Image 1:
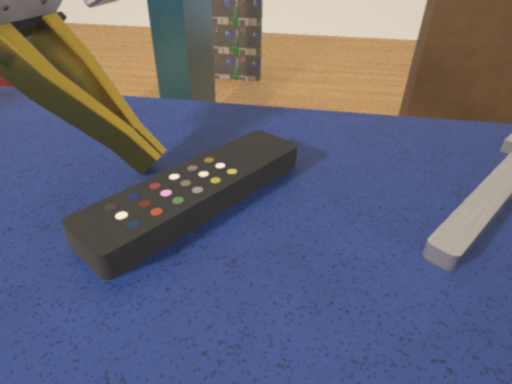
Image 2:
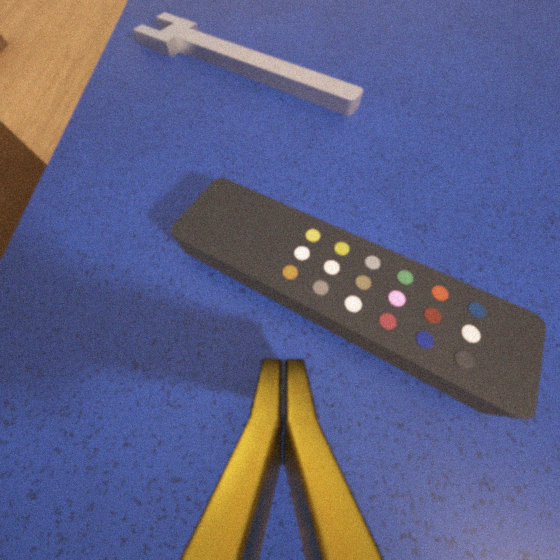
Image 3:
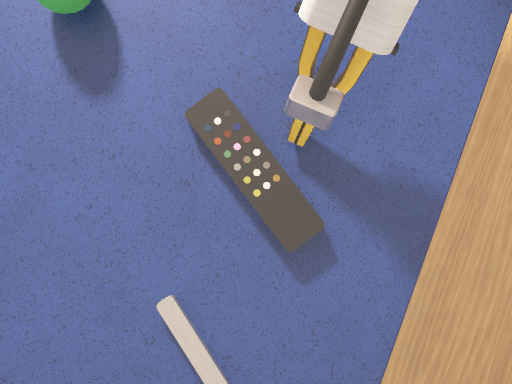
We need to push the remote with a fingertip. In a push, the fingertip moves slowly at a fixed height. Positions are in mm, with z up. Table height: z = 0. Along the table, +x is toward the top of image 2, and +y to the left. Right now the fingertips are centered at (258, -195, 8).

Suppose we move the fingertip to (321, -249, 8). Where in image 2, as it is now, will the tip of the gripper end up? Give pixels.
(382, 253)

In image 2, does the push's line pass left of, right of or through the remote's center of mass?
Right of it

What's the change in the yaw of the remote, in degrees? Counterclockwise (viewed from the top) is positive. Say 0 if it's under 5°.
34
